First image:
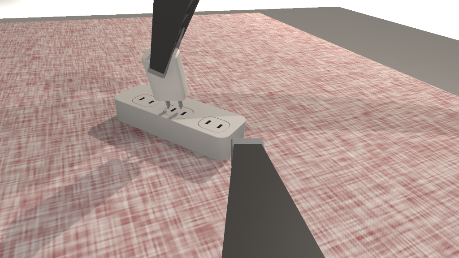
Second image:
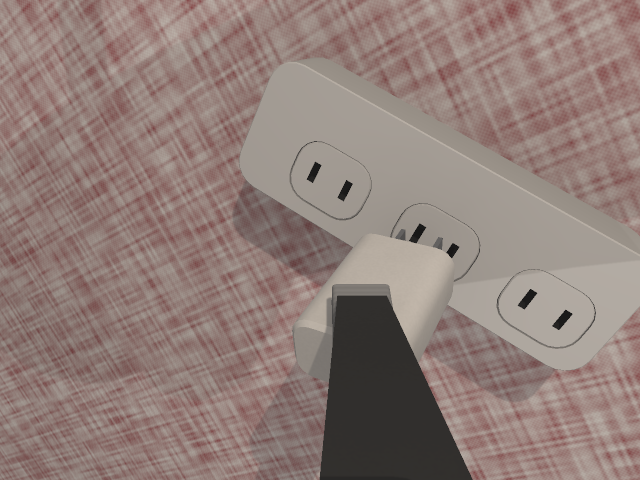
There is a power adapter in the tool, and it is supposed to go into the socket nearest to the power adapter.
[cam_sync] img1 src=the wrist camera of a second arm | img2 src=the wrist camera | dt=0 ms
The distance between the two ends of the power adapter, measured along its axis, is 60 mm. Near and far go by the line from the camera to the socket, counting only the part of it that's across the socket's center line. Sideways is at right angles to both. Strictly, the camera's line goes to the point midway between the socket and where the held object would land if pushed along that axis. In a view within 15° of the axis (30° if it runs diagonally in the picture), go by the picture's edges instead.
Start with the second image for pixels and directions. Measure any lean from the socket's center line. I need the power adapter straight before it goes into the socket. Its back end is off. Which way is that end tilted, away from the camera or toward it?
Away from the camera.
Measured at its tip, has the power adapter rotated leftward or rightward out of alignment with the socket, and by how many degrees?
Rightward, 2°
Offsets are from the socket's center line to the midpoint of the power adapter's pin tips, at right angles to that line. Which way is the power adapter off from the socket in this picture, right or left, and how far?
Left, 4 mm
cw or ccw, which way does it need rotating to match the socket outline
cw
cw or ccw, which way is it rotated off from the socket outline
ccw
